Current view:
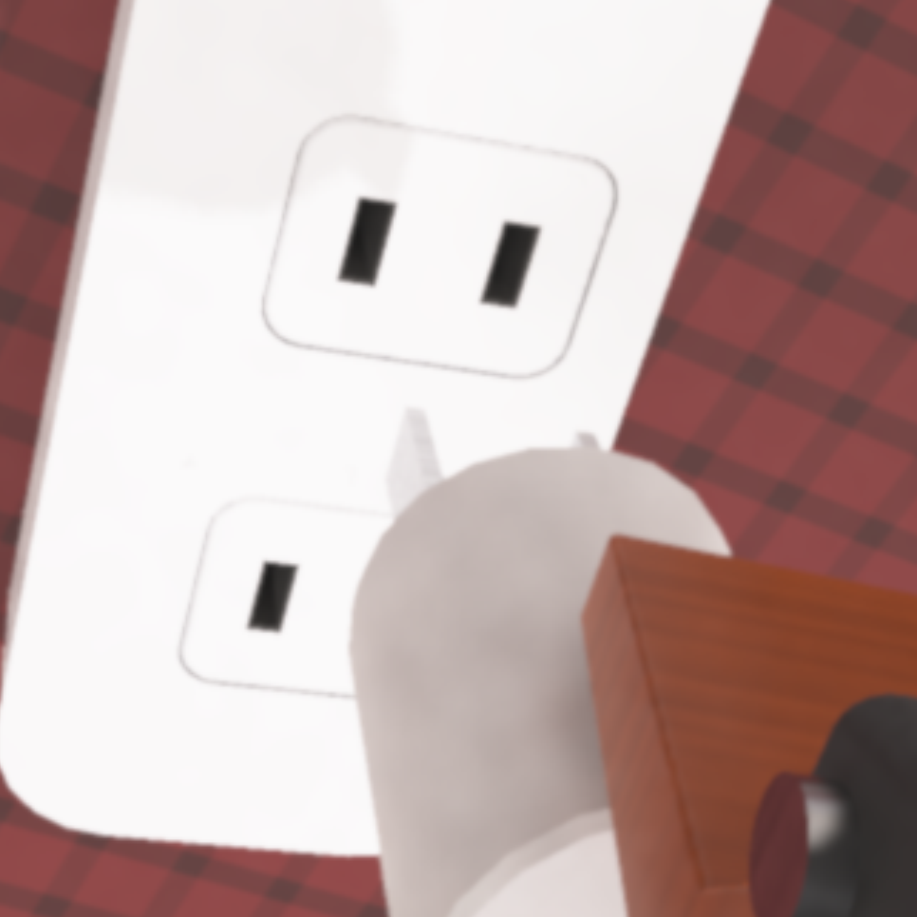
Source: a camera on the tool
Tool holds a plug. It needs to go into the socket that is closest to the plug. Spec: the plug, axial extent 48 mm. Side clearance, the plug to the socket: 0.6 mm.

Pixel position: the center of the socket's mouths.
(439, 253)
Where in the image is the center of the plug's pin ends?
(488, 453)
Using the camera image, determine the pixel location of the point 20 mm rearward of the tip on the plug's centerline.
(544, 630)
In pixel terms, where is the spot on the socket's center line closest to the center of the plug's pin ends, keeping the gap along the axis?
(494, 437)
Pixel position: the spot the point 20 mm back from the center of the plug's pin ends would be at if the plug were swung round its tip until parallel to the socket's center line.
(542, 636)
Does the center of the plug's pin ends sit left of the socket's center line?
yes
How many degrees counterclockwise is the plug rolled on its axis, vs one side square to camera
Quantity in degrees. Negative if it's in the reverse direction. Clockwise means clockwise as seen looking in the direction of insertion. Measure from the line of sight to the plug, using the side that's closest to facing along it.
-30
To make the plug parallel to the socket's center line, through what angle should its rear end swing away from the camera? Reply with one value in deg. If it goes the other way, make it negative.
+1
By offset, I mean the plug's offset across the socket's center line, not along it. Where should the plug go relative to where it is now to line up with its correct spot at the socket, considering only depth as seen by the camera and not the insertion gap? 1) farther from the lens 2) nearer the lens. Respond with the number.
2
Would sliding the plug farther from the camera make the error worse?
Yes
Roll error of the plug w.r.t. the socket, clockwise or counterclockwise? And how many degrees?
0°
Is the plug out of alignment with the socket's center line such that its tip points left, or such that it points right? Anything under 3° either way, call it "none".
none
